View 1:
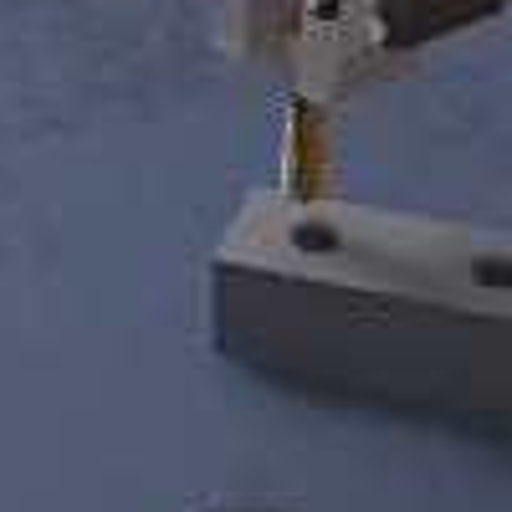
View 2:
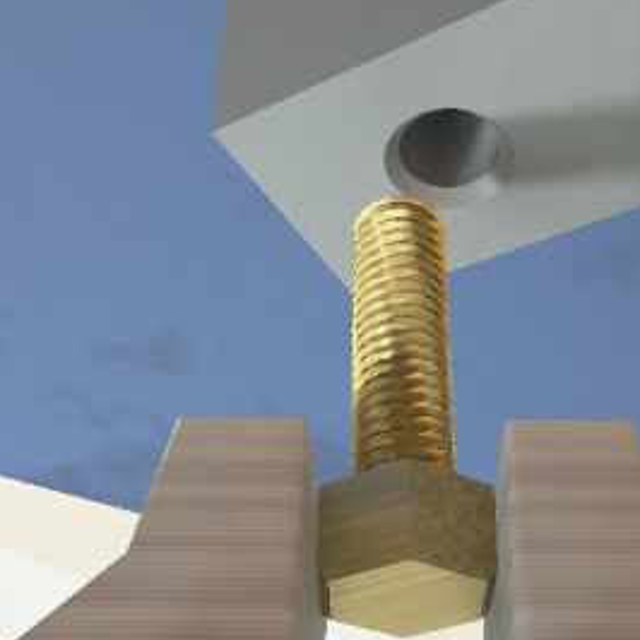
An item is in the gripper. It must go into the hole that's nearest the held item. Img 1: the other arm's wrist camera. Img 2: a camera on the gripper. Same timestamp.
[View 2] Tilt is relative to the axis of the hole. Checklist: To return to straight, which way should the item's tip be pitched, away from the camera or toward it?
The tip should be pitched 3° toward the camera.
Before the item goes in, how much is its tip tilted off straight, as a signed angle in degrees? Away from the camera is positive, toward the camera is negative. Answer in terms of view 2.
+3°
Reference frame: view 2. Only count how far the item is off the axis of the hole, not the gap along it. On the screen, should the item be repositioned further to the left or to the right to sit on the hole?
It should be repositioned further to the right.
